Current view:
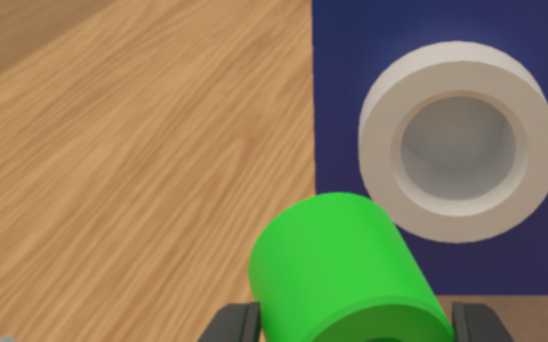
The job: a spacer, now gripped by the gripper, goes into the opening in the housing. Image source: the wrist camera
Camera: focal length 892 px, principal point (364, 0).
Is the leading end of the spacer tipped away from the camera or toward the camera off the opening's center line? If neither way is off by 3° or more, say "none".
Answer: Toward

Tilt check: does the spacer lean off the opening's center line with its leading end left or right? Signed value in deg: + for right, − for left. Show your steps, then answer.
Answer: Leading end at (324, 259)
10 mm back along its center line: (345, 310)
If it were straight, that would be at (321, 307)
The difference has a component of 23.8 px right
At about 8.27 px/mm, that's 23.8 / 8.27 = 2.9 mm
Its back end leans asin(2.9 / 10) = 17° that way, so its leading end points left
So: -17

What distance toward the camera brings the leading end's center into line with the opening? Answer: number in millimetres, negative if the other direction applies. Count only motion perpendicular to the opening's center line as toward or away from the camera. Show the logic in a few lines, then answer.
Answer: Leading end at (324, 259), opening at (459, 154)
Gap along the axis ≈ 40.2 mm
Pushed straight in, it lands at (334, 128)
Its miss has a component of 35.5 px toward the camera
Scale that way ≈ 5.19 px/mm
Offset = 35.5 / 5.19 = 6.8 mm
So: -6.8

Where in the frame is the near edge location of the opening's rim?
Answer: (456, 100)

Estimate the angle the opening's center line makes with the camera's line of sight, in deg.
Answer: 27°

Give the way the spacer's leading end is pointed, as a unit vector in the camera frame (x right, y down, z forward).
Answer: [-0.30, -0.35, 0.89]

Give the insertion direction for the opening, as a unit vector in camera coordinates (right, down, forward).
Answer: [0.00, -0.29, 0.96]
